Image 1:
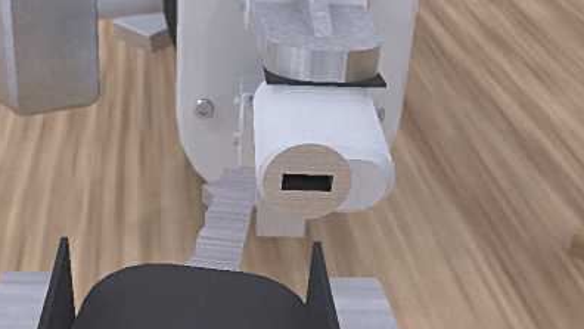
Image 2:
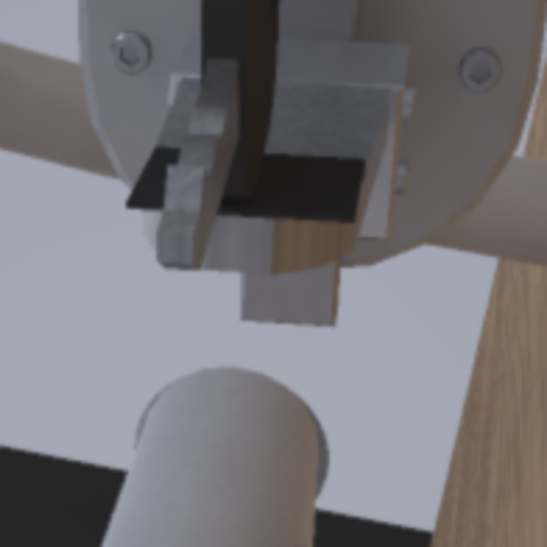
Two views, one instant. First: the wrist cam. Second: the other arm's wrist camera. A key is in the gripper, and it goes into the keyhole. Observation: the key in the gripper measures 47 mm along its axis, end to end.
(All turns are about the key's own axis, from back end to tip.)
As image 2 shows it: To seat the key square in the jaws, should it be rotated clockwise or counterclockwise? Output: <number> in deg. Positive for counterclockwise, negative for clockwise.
0
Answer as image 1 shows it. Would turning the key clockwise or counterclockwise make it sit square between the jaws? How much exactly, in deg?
0 degrees
